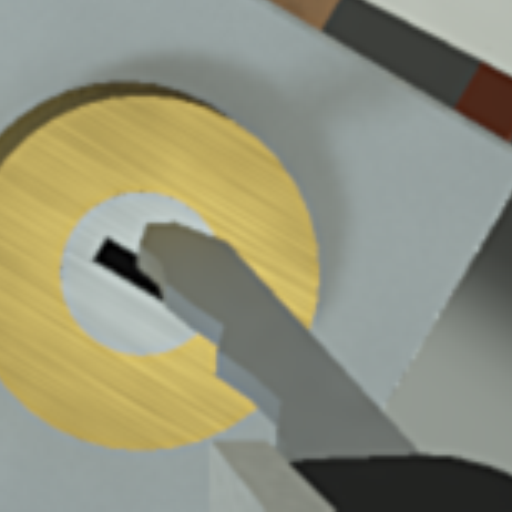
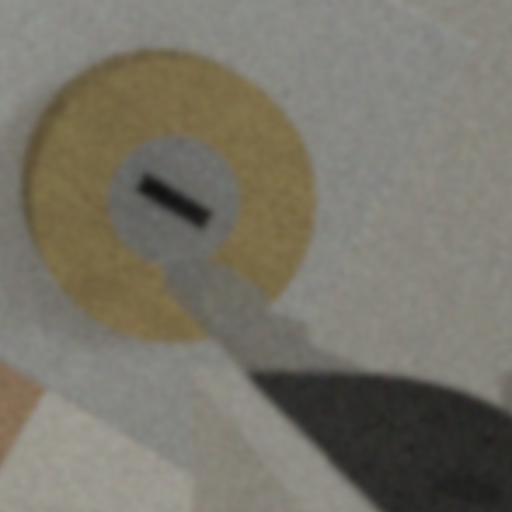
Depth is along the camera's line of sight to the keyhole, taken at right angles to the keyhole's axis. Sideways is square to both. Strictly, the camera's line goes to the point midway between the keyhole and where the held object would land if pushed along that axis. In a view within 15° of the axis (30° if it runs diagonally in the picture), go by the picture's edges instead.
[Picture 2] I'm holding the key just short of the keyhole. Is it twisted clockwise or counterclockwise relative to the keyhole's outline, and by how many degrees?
Counterclockwise, 31 degrees.
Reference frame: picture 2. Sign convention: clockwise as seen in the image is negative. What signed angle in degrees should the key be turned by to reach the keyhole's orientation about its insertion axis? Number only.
-31
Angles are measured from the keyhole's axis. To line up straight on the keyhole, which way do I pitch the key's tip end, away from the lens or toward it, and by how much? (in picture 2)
Toward the lens, 8°
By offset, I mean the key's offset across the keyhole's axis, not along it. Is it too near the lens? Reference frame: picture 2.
No
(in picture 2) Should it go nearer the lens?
Yes
